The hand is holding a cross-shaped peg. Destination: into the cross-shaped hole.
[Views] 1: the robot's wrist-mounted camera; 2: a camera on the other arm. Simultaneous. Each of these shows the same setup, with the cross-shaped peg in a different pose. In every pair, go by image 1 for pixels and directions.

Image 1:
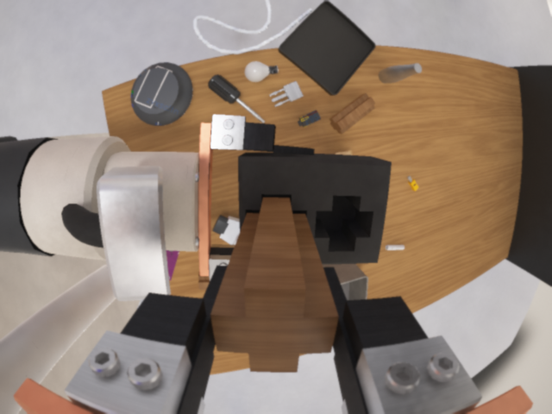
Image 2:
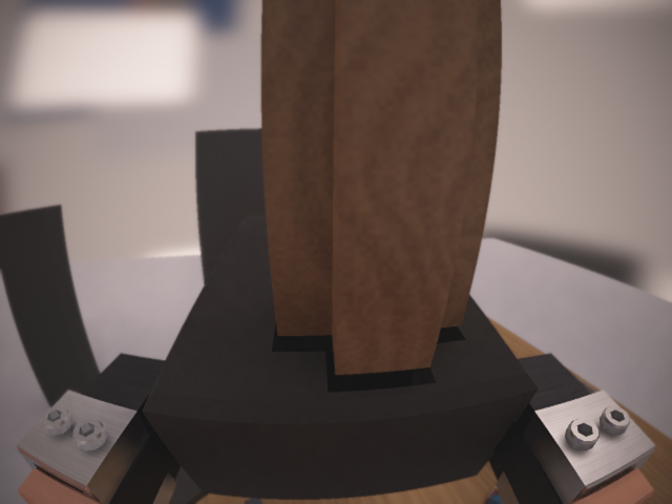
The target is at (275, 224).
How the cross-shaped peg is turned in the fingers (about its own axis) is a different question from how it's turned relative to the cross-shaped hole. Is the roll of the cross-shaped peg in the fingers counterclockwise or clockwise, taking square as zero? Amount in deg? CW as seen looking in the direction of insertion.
0°
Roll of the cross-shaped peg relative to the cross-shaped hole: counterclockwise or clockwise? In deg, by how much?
0°
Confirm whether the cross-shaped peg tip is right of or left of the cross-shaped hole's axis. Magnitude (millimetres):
0.0 mm
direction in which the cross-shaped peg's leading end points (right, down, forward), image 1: [0.00, -0.28, 0.96]

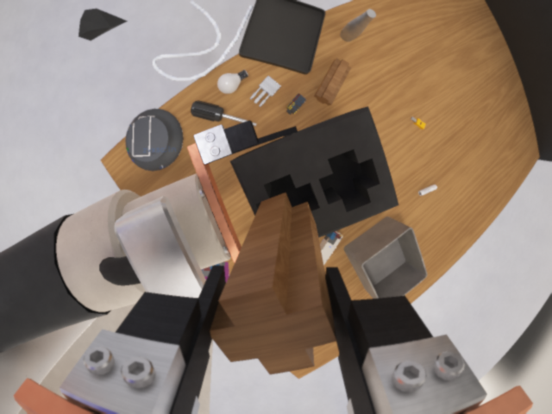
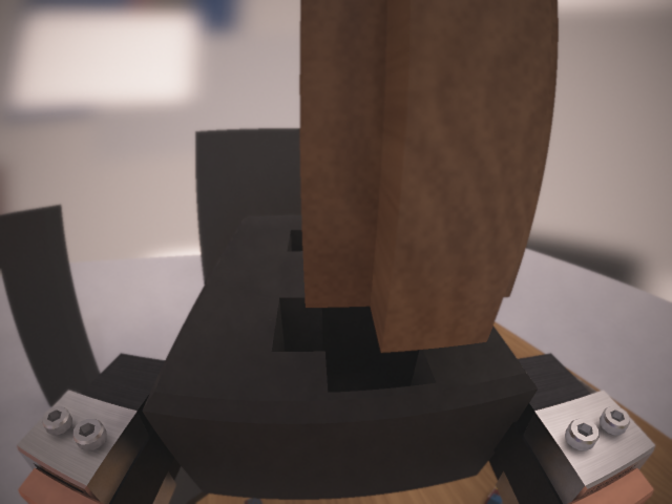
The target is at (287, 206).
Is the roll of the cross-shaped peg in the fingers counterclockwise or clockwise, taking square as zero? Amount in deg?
23° counterclockwise
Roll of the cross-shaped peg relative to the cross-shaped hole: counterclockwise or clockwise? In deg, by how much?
1° clockwise
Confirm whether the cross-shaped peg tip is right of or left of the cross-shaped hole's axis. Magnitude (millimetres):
2.2 mm left
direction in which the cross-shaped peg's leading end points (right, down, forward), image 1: [0.07, -0.31, 0.95]

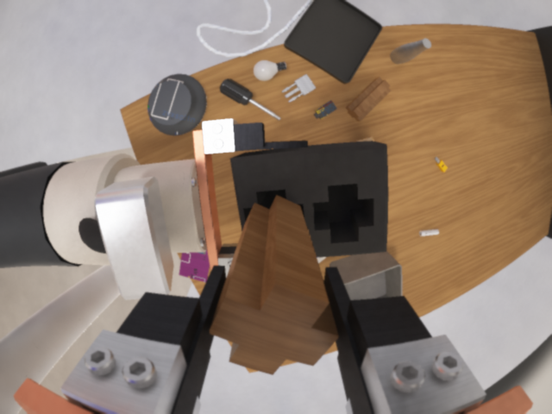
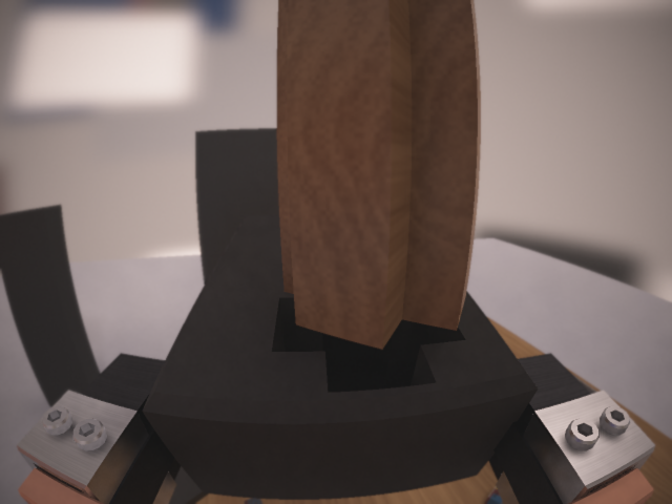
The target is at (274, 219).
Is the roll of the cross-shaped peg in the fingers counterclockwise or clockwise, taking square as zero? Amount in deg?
24° clockwise
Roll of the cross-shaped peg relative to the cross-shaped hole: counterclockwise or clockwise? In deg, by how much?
32° clockwise
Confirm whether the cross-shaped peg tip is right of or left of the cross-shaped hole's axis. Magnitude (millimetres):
1.8 mm right
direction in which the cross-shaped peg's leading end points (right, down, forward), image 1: [0.00, -0.28, 0.96]

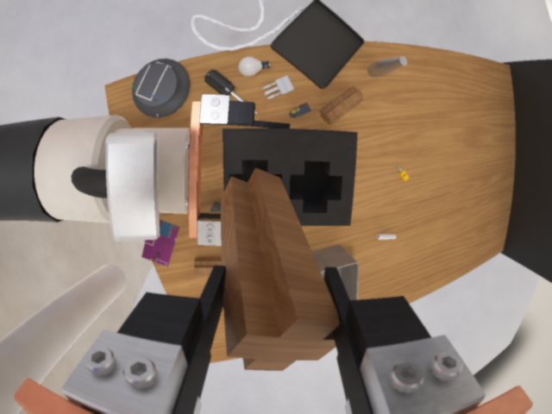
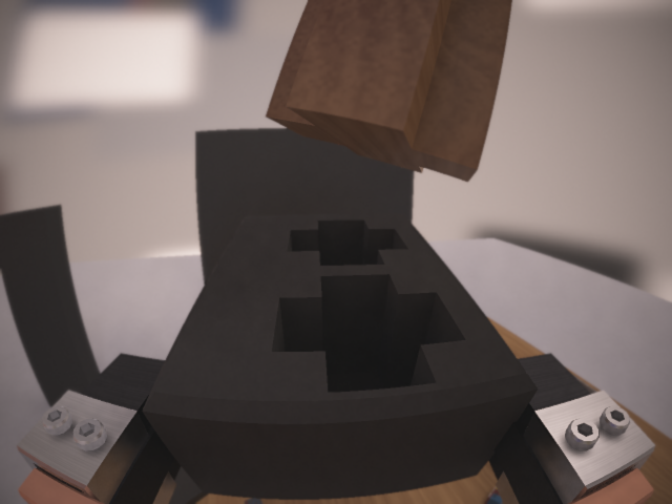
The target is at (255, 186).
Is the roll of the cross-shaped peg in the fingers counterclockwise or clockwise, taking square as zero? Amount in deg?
28° clockwise
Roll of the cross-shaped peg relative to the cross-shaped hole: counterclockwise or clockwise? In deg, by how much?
26° clockwise
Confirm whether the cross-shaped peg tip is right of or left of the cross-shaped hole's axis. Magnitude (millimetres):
2.0 mm right
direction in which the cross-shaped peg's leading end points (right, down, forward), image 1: [-0.18, -0.54, 0.82]

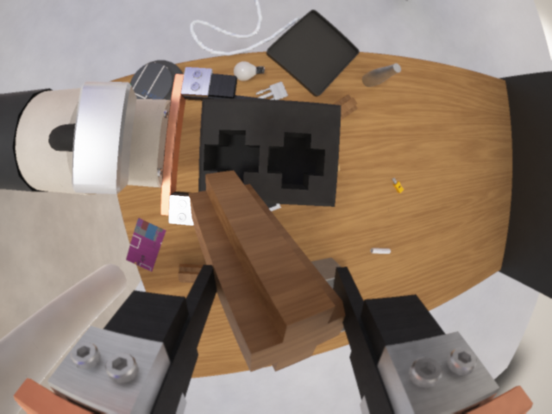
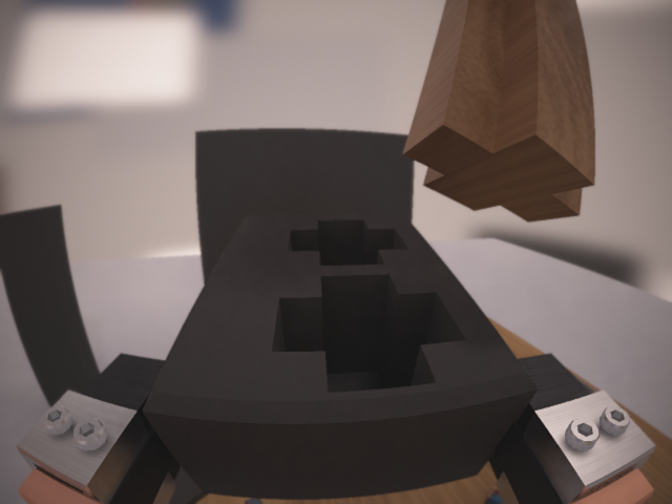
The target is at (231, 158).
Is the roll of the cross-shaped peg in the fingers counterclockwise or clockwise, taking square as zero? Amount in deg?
5° clockwise
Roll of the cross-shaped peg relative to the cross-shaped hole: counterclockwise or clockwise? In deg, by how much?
3° counterclockwise
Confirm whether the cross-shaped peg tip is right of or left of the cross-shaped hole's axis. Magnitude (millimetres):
1.2 mm left
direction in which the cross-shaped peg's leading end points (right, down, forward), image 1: [-0.43, -0.52, 0.74]
